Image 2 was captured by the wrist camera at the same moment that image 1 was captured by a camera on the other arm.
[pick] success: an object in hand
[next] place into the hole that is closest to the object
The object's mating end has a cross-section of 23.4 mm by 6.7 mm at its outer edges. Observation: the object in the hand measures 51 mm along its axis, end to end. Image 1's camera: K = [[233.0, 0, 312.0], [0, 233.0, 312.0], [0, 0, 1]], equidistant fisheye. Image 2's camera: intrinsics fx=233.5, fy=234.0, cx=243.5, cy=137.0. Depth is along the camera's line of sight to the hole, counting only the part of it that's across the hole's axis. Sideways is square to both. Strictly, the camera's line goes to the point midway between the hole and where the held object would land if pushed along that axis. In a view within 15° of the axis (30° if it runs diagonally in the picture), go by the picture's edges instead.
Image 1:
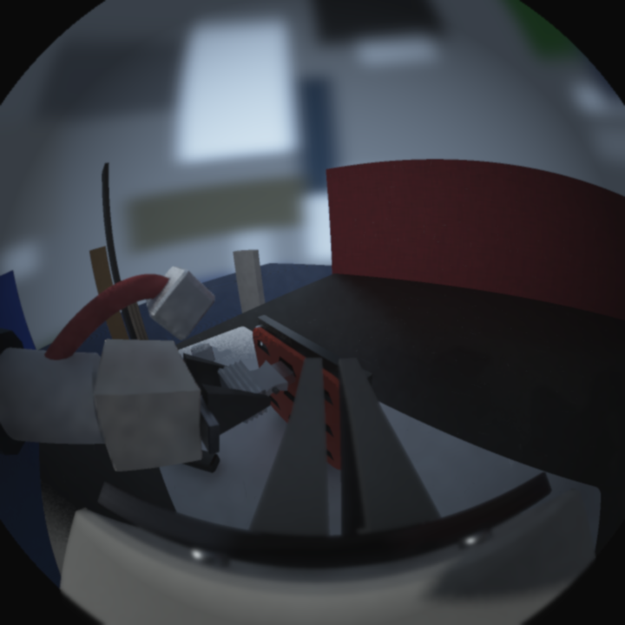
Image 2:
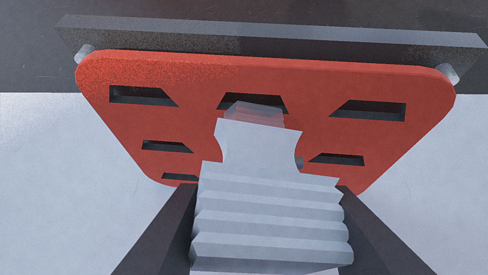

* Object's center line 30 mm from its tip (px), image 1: [255, 385]
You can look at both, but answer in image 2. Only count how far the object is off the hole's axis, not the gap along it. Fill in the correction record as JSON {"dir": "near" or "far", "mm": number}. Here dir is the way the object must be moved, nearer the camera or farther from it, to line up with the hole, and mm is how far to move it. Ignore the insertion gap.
{"dir": "near", "mm": 2.7}
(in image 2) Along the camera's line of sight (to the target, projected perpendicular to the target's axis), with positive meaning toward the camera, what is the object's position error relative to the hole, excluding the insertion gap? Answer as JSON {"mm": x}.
{"mm": -2.7}
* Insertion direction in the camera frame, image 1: [0.79, -0.27, 0.56]
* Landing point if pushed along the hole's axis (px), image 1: [287, 369]
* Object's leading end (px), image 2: [257, 110]
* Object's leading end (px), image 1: [286, 369]
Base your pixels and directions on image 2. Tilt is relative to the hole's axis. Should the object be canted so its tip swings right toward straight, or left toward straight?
Right
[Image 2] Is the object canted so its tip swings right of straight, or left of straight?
Left
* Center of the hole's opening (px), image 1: [286, 365]
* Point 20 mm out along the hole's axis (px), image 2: [248, 150]
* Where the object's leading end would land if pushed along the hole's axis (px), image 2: [257, 108]
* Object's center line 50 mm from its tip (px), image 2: [260, 263]
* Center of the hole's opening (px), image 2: [252, 103]
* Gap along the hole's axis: 0.8 mm
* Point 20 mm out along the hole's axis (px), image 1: [264, 375]
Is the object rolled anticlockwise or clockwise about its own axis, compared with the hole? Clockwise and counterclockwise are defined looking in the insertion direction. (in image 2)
Clockwise
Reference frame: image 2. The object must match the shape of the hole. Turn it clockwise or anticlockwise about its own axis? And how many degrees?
Anticlockwise, 13.5°
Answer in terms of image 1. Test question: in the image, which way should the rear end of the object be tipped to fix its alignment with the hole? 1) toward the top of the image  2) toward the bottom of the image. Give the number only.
1
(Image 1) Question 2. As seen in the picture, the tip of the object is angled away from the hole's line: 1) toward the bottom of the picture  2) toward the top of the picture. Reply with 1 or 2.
2
